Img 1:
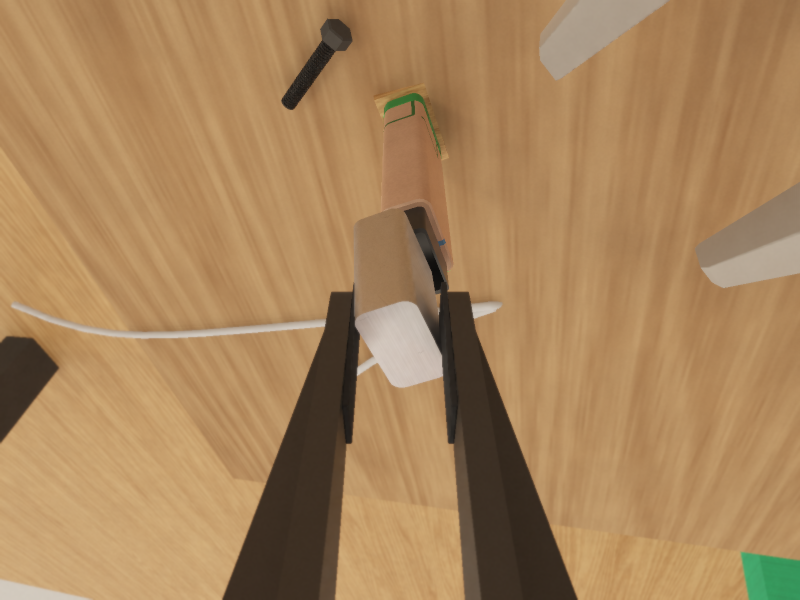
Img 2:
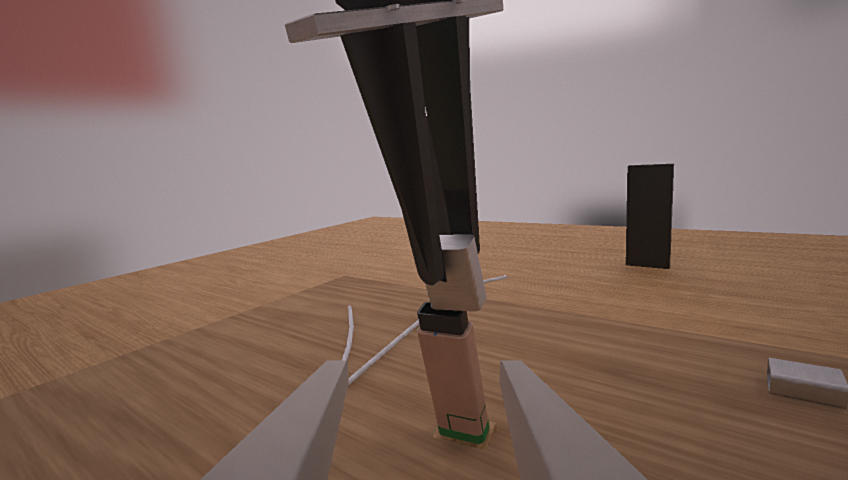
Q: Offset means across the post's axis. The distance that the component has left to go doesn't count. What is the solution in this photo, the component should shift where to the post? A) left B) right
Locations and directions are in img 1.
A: B
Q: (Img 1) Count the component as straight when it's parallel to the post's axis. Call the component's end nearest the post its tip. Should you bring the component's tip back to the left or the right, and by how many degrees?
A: The right, 4°
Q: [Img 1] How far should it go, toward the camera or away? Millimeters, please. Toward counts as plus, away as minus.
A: -6.5 mm
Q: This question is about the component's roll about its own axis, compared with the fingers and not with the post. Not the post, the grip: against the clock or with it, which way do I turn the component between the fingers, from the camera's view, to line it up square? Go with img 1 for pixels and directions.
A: with
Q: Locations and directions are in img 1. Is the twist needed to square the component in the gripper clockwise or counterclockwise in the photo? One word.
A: clockwise
